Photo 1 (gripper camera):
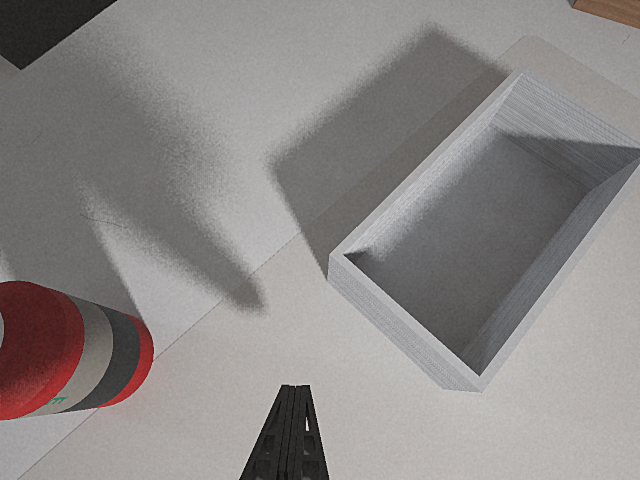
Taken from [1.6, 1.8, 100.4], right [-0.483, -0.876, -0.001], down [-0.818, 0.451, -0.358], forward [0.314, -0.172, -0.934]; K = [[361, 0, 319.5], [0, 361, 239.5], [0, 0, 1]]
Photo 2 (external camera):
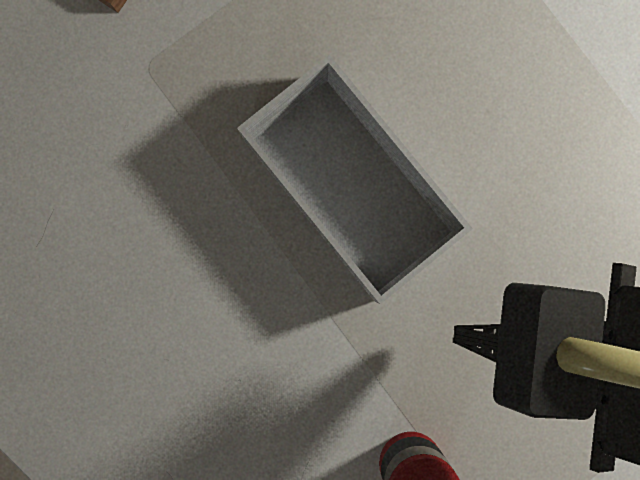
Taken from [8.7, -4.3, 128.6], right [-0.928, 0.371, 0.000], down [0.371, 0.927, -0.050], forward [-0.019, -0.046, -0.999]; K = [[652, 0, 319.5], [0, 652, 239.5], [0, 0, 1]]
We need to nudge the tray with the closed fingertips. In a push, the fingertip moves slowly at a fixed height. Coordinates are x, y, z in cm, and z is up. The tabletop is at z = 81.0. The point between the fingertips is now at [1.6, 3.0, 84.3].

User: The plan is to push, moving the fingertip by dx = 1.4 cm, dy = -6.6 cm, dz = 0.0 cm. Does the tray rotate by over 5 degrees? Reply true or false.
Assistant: false

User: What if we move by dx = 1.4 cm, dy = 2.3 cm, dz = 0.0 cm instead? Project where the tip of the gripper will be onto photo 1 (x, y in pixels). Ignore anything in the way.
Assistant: [229, 389]

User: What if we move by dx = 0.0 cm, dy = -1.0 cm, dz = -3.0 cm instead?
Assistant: [317, 379]

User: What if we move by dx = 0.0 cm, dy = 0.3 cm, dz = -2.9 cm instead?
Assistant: [293, 394]

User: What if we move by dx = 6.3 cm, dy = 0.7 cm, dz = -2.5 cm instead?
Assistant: [230, 284]

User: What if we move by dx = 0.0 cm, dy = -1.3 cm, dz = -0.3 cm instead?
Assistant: [322, 377]

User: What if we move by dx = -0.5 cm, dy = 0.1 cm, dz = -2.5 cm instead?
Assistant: [302, 401]

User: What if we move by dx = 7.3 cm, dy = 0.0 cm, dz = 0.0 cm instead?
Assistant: [225, 247]

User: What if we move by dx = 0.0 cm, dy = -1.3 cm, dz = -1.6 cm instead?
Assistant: [322, 377]
